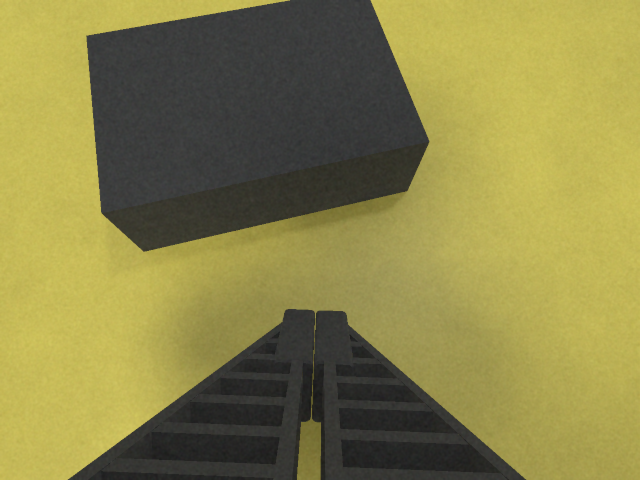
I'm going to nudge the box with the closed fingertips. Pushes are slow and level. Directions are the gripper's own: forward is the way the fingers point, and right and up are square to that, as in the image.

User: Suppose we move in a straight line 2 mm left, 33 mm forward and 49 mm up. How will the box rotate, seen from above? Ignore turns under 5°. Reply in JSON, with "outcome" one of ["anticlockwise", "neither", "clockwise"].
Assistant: {"outcome": "anticlockwise"}

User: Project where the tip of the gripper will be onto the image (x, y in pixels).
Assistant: (315, 159)

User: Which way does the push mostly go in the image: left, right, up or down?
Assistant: up

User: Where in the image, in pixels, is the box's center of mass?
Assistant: (256, 117)

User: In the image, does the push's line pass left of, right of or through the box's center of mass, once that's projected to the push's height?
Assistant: Right of it
